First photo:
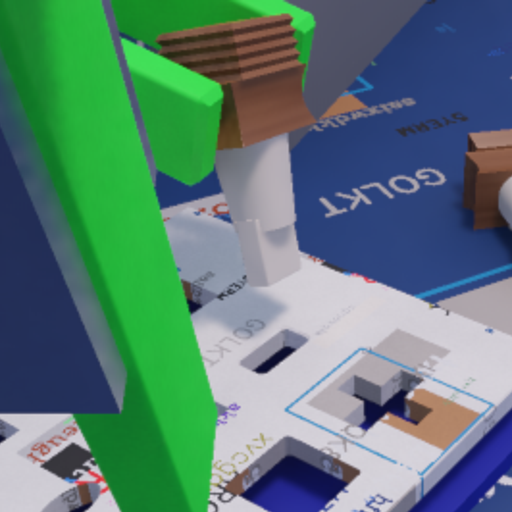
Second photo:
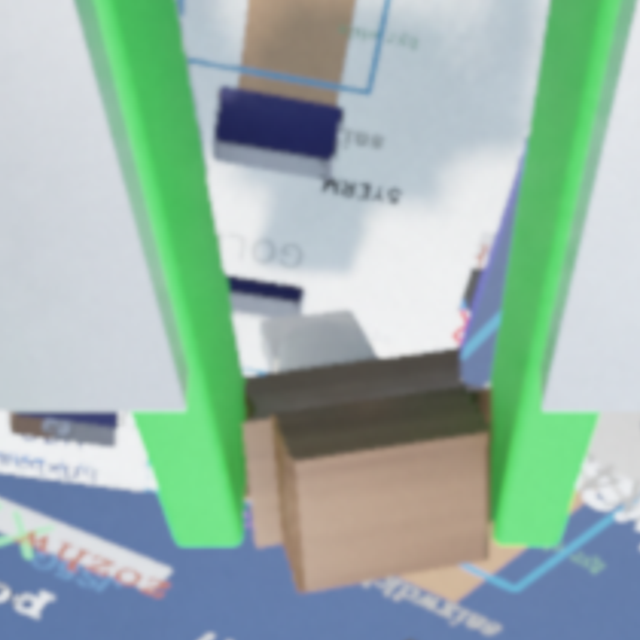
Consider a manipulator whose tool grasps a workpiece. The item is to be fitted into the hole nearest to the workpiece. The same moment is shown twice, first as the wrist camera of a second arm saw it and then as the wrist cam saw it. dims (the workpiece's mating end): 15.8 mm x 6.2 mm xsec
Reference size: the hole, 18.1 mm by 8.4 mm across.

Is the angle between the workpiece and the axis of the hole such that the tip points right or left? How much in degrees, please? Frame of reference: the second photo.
left, 12°
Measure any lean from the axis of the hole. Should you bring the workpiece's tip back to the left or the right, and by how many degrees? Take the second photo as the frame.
The right, 12°
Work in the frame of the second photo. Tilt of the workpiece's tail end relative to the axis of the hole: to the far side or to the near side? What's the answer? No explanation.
near side
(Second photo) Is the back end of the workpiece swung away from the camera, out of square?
No
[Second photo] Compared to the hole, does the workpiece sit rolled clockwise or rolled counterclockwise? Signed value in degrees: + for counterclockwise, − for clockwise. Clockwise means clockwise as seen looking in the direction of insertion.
+11
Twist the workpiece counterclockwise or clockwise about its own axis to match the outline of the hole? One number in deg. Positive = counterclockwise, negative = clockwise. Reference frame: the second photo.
-11
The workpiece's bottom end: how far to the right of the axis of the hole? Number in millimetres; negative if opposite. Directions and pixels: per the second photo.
+9.6
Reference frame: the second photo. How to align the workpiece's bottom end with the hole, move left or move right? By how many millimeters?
left, 9.6 mm
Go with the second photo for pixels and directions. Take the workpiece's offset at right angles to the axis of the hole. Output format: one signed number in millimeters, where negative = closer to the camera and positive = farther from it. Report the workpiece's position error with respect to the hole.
-5.4
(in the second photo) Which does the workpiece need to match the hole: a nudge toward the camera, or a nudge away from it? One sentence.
It needs a nudge away from the camera.
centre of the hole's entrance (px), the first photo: [274, 349]
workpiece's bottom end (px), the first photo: [276, 277]
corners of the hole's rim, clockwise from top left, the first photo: [236, 362], [284, 325], [310, 337], [263, 374]
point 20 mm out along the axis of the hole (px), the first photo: [267, 279]
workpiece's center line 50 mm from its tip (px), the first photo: [232, 61]
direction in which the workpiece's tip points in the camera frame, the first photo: [0.15, 0.91, 0.38]
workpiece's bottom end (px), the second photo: [306, 330]
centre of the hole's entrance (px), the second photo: [252, 298]
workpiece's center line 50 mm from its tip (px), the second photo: [379, 481]
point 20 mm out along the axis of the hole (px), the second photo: [243, 375]
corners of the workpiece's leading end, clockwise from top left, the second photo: [260, 319], [350, 308], [351, 340], [263, 352]
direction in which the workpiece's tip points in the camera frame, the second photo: [-0.24, -0.48, 0.84]
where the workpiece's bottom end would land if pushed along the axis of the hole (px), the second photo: [310, 280]
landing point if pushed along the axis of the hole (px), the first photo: [279, 323]
